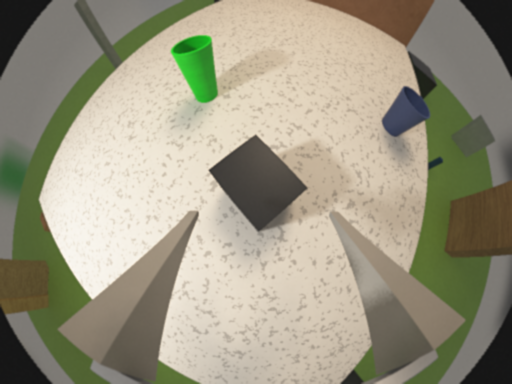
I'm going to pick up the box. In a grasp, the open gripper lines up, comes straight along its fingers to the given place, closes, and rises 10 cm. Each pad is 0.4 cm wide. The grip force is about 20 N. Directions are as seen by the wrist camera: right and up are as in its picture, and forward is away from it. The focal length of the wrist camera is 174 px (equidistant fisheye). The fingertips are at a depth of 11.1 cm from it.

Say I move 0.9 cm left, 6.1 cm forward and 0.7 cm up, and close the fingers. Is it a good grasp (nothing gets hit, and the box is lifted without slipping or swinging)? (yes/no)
no

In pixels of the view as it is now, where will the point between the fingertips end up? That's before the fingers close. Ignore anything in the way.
(253, 199)

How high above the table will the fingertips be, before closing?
6.0 cm

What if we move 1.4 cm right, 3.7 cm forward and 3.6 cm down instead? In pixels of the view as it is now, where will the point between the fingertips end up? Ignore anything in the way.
(278, 248)

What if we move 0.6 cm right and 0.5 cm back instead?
(274, 215)

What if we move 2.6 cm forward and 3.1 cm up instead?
(263, 170)

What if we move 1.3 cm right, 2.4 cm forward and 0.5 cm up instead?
(280, 203)

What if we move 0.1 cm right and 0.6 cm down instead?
(266, 222)

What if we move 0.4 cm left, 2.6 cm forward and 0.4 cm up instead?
(258, 204)

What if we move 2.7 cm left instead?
(222, 213)

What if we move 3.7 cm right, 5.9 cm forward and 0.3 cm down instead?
(298, 209)
